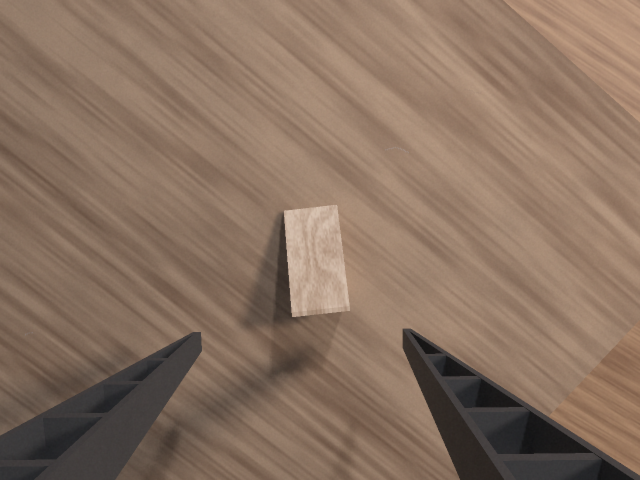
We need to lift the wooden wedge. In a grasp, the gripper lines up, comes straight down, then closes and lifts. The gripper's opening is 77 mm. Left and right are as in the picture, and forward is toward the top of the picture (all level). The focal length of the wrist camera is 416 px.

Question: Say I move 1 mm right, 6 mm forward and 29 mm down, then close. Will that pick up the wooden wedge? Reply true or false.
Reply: true

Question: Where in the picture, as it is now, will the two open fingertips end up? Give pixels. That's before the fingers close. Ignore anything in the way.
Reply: (221, 305) and (392, 302)

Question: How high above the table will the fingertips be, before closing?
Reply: 7 mm
